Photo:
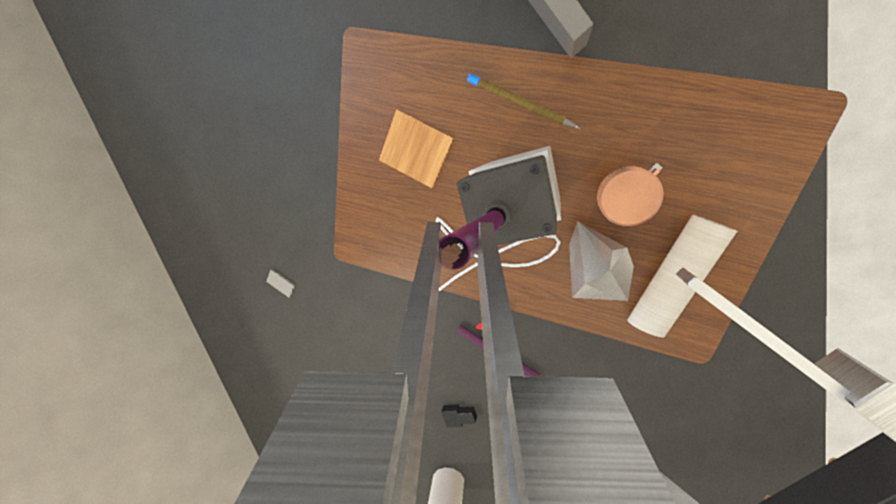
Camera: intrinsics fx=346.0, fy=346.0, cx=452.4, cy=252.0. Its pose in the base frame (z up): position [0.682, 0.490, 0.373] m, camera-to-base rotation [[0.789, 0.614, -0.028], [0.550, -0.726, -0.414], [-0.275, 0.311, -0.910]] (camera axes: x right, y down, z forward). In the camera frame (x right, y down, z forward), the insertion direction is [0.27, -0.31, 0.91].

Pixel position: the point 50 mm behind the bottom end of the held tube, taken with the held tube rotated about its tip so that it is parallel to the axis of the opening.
[477, 242]
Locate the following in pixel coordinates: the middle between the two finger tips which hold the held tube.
[459, 243]
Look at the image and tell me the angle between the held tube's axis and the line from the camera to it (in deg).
8°
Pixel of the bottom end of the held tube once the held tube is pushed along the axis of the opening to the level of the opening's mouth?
[496, 217]
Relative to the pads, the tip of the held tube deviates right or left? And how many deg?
right, 12°
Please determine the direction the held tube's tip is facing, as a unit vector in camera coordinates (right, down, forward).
[0.22, -0.18, 0.96]
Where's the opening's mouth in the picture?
[495, 217]
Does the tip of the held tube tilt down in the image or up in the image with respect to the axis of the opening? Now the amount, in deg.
down, 8°
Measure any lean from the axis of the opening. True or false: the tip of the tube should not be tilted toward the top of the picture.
False
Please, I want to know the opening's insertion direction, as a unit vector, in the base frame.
[0.00, 0.00, -1.00]
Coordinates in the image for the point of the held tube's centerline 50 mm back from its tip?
[483, 228]
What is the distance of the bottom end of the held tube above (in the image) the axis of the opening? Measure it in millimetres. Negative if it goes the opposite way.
-0.1
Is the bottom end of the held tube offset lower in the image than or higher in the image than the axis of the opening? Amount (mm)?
lower, 0.1 mm
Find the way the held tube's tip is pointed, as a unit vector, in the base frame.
[0.04, -0.15, -0.99]
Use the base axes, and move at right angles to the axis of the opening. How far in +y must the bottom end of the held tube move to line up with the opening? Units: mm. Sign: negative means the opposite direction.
0.0
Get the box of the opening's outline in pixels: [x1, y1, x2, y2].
[485, 207, 506, 227]
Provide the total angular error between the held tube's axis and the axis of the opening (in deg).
9°
